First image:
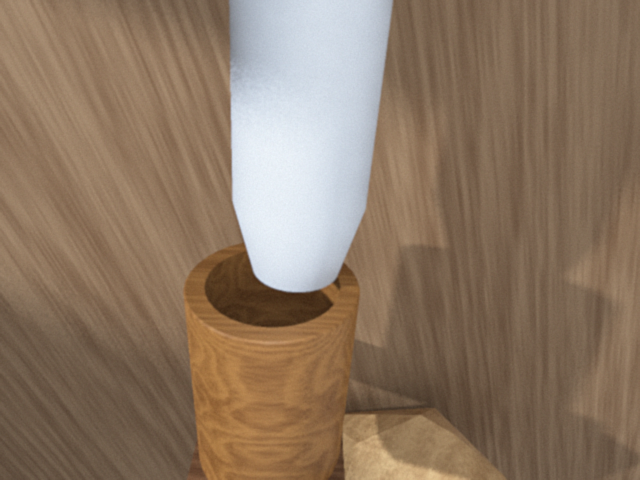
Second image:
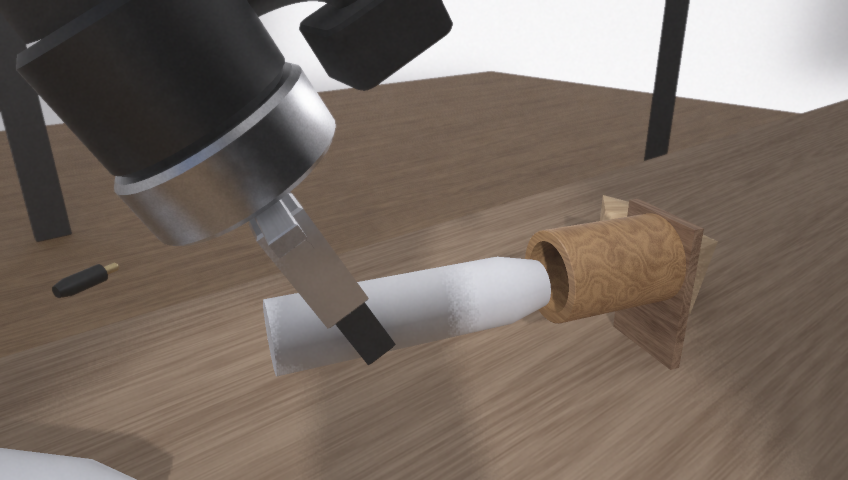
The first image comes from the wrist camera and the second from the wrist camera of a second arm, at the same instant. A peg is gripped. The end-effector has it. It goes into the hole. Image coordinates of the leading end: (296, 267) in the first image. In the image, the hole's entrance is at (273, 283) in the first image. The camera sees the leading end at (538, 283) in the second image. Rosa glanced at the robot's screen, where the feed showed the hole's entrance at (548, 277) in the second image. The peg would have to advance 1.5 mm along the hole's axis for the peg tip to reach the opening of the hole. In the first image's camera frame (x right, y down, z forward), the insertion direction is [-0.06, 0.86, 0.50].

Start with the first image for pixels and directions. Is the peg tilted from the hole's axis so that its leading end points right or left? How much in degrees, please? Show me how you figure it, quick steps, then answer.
Leading end at (296, 267)
50 mm back along its center line: (307, 61)
If it were straight, that would be at (305, 62)
The difference has a component of 2.5 px right
At about 4.89 px/mm, that's 2.5 / 4.89 = 0.5 mm
Its rear end leans asin(0.5 / 50) = 1° that way, so its leading end points left
Final answer: Left, 1°

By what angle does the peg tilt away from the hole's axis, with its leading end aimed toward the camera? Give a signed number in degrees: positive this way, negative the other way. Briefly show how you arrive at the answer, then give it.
If it were straight, the peg would be seen about 57° from end-on
It's seen about 58° from end-on
Its rear end leans 58 - 57 = 1° away from the camera, so its leading end points toward the camera
Final answer: +1

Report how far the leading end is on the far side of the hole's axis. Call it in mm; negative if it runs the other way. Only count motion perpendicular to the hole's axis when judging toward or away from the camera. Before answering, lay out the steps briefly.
The first image: leading end at (296, 267), hole at (273, 283)
The second image: leading end at (538, 283), hole at (548, 277)
Let g be the gap along the axis, d the offset away from the first image's camera, and s the offset to the right in the first image
s ≈ 5.5 mm
In the first image it looks 4.1 mm out along the axis: 0.82 g + 0.58 d - 0.02 s = 4.1
In the second image it looks 1.9 mm across the axis (down is positive): 0.89 d - 0.46 s = 1.9
Solving: g = 1.6 mm, d = 5.0 mm
Final answer: +5.0
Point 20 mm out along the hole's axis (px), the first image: (274, 210)
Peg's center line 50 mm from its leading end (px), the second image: (438, 303)
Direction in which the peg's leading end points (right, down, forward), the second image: [0.93, -0.16, 0.32]
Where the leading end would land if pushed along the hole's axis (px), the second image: (541, 282)
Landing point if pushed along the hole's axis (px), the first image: (295, 272)

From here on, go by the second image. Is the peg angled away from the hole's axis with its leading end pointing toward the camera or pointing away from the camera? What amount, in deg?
Toward, 1°

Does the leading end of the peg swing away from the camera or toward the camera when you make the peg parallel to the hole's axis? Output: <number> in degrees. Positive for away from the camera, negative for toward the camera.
+1
